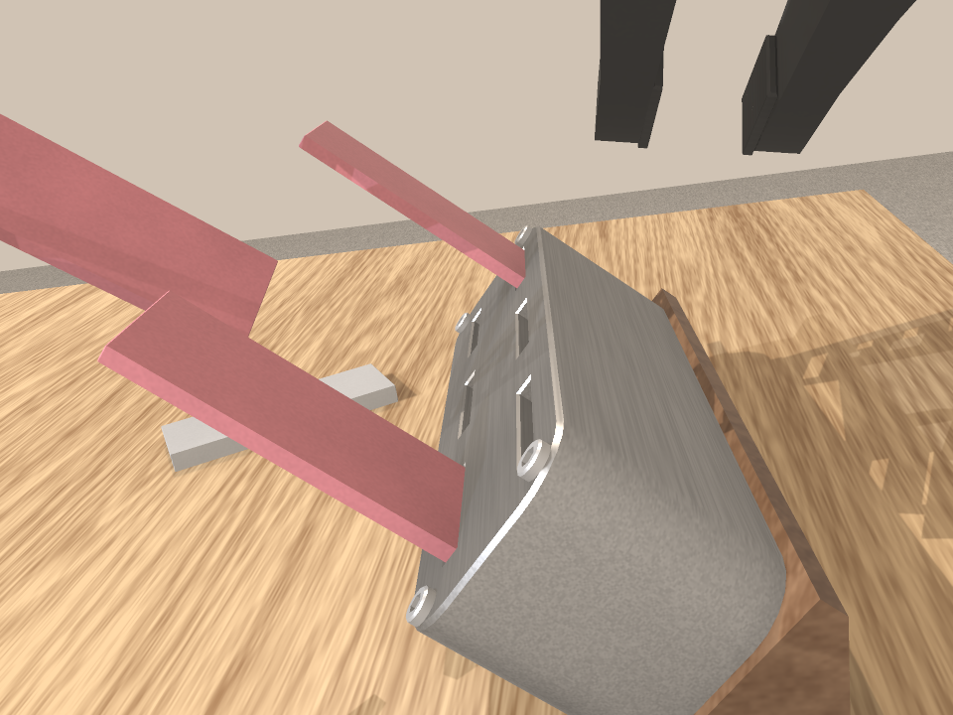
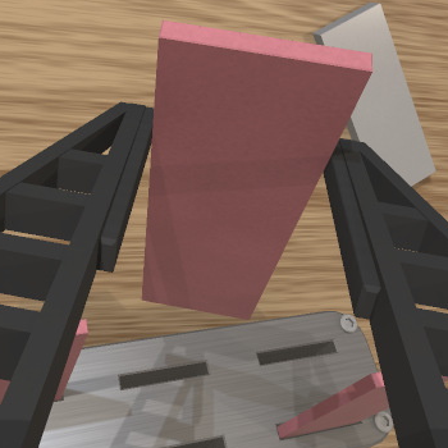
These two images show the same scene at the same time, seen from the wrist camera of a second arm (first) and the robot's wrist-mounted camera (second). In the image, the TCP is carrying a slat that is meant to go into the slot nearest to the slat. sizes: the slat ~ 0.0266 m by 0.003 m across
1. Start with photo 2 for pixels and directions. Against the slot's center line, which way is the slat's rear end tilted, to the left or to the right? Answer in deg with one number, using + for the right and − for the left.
-9.7
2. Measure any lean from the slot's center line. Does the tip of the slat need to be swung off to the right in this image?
No.
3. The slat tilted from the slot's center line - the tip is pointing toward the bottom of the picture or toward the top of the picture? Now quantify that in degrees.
1.4 degrees up
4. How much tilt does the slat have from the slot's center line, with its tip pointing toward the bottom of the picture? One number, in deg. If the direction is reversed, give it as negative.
-1.4
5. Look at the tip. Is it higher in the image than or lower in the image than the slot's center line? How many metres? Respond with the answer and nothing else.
0.0046 m higher
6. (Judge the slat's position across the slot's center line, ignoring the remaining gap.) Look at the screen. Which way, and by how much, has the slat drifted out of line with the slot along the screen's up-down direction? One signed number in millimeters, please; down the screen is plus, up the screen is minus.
-4.6 mm
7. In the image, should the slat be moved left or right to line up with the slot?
Right
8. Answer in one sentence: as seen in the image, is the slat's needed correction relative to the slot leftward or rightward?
Its needed correction is rightward.
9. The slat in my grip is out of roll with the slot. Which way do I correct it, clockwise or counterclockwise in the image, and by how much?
Counterclockwise, by 21.1°.
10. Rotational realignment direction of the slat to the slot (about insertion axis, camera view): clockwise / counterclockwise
counterclockwise
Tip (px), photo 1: (259, 306)
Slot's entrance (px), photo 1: (466, 402)
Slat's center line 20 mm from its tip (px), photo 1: (166, 259)
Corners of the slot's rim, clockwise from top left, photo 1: (473, 372), (468, 424), (458, 437), (465, 384)
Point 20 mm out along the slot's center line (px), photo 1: (386, 353)
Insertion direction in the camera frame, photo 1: [0.83, 0.52, 0.17]
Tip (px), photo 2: (195, 304)
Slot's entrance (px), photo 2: (165, 374)
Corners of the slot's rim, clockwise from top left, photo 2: (119, 375), (206, 361), (209, 373), (121, 388)
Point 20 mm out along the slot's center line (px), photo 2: (181, 355)
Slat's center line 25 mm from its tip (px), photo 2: (206, 266)
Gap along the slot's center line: 0.0470 m
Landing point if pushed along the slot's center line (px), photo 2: (156, 357)
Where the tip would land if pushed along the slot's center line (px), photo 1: (453, 424)
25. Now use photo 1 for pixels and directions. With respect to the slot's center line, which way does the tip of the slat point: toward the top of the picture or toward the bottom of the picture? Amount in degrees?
4.4 degrees up
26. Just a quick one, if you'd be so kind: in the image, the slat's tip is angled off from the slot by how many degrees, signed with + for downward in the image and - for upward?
-4.4°
